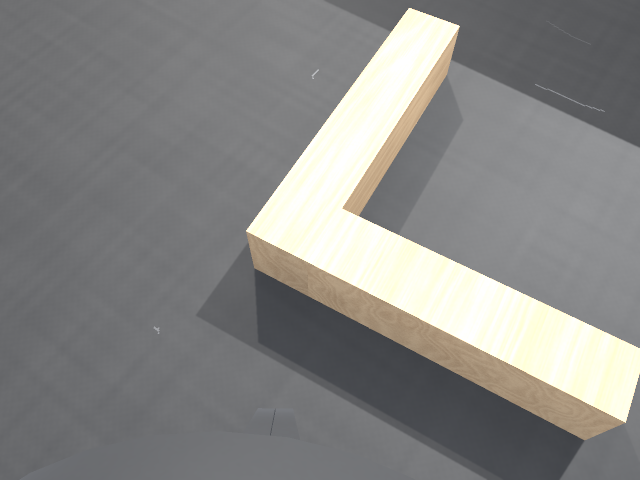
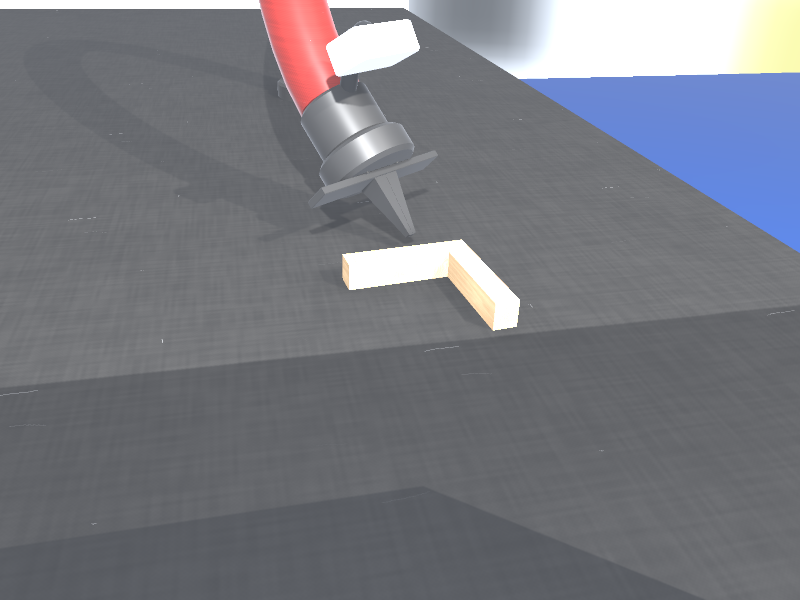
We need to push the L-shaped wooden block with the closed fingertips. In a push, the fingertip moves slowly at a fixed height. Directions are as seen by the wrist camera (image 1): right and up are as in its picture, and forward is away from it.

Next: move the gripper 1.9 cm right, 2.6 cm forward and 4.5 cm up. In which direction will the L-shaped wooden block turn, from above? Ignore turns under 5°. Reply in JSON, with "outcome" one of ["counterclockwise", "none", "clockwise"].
{"outcome": "clockwise"}

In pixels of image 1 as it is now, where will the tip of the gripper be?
(352, 220)

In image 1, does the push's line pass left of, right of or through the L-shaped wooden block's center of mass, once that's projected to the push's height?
Left of it
